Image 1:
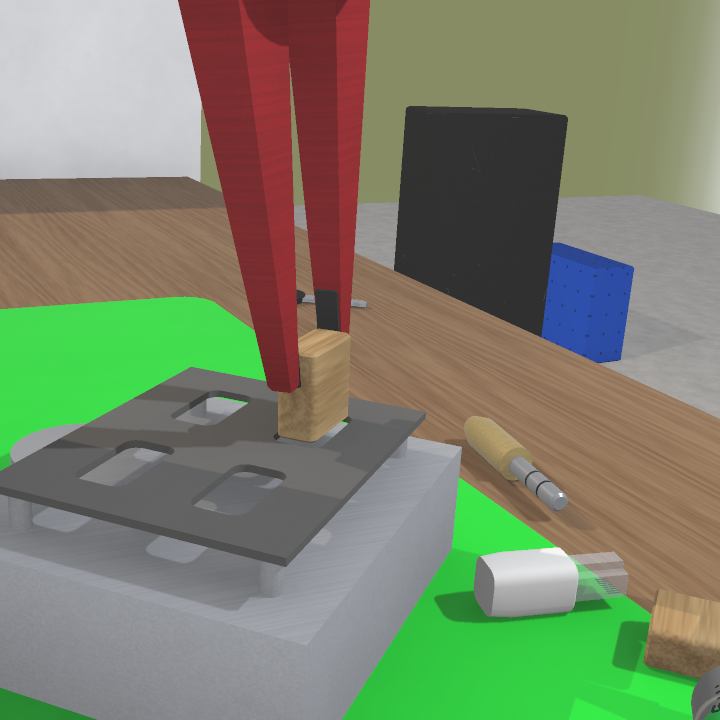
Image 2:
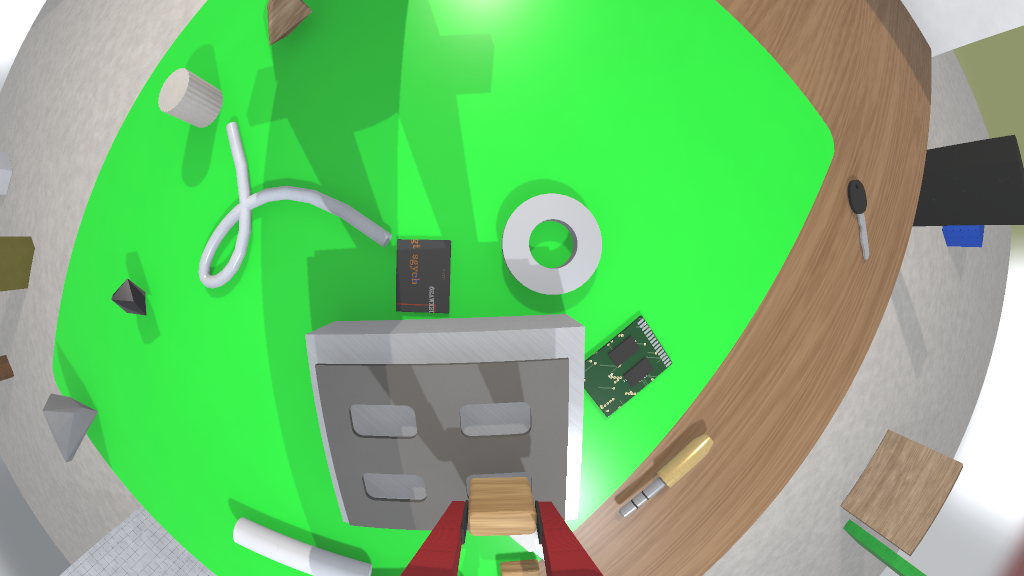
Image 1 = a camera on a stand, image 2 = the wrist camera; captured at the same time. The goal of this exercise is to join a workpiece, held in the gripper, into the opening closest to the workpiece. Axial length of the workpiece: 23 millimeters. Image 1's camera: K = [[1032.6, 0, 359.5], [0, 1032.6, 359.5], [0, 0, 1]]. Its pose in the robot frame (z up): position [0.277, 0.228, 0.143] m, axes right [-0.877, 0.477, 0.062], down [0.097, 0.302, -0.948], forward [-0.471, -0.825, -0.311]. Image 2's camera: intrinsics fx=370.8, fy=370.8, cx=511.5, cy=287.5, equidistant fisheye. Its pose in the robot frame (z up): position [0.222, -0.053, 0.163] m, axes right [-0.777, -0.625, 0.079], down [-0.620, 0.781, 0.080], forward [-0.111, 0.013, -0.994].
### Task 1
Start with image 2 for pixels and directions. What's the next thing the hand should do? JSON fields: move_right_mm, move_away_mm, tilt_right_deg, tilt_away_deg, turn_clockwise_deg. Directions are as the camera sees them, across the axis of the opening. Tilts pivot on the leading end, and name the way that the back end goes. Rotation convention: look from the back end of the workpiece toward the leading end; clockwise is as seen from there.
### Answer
{"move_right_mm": 0.0, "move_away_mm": 0.0, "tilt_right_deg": 0, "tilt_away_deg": 2, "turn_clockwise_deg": -2}
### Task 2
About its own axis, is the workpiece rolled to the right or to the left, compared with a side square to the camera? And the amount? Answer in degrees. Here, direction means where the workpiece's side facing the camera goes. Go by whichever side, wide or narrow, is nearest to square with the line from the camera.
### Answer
Right, 4°
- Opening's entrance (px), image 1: (313, 427)
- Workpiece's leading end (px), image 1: (313, 426)
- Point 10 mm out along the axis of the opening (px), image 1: (315, 391)
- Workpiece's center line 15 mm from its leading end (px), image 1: (314, 370)
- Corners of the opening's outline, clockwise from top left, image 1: (268, 439), (309, 407), (355, 417), (318, 449)
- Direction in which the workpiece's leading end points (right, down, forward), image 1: [-0.04, 0.95, 0.30]
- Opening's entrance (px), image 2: (499, 487)
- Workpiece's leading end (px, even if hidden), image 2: (499, 488)
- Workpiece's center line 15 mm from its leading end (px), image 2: (501, 511)
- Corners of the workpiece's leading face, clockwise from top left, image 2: (471, 478), (527, 477), (526, 496), (472, 498)
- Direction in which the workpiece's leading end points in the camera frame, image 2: [-0.08, -0.05, 1.00]
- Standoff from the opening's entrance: 0.0003 m
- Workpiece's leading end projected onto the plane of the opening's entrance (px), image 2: (499, 487)
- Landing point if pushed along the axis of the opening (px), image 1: (313, 427)
